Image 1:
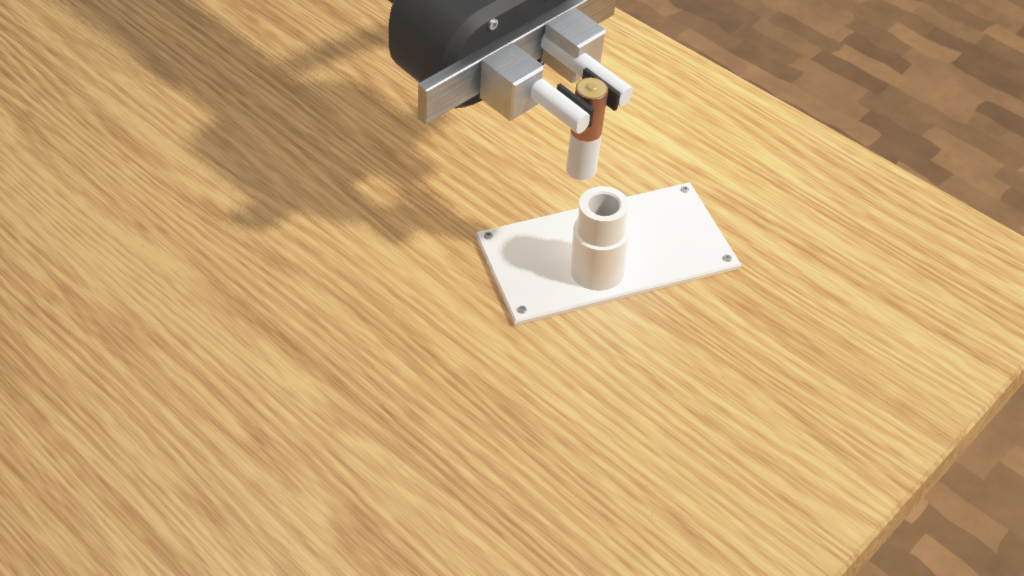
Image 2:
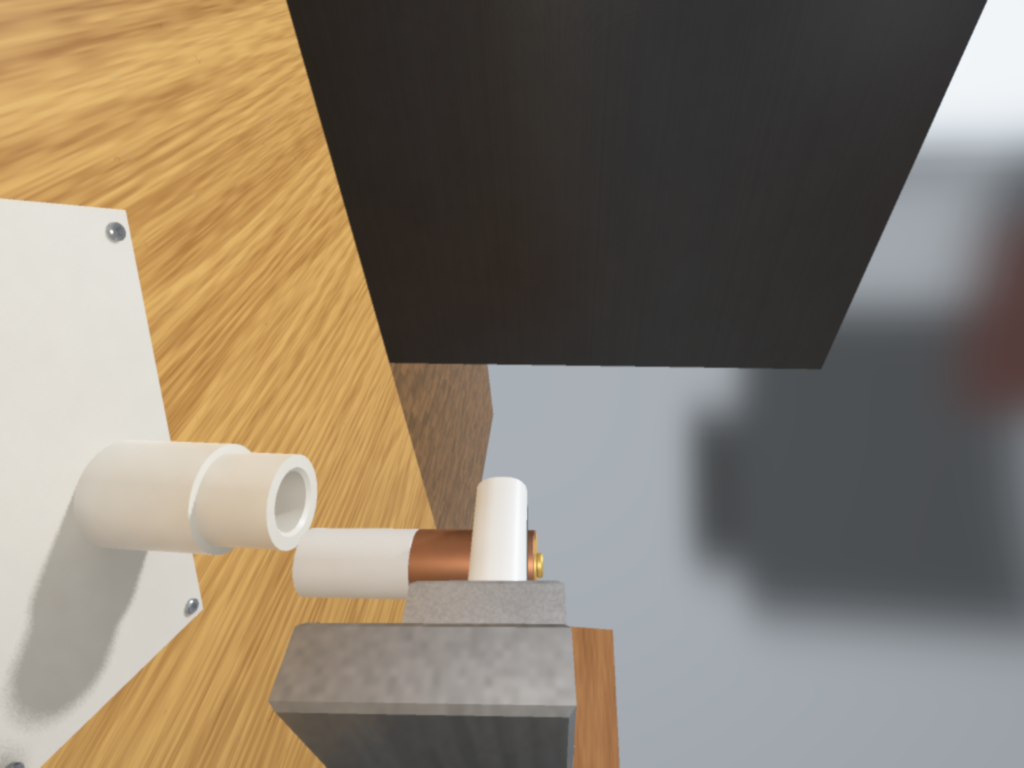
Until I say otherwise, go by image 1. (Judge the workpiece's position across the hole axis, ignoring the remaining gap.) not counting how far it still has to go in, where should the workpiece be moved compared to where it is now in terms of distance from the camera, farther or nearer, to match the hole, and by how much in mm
nearer, 10.5 mm
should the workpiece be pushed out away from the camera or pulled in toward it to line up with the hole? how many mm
pulled in toward the camera, 10.5 mm
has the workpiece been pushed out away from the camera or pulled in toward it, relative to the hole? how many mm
pushed out away from the camera, 10.5 mm
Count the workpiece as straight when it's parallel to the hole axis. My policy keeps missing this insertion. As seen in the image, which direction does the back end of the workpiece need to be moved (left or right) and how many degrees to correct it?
Left, 3 degrees
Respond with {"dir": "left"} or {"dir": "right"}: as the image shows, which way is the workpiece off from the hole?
{"dir": "left"}
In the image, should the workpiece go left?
No
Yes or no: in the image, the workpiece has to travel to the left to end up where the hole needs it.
No
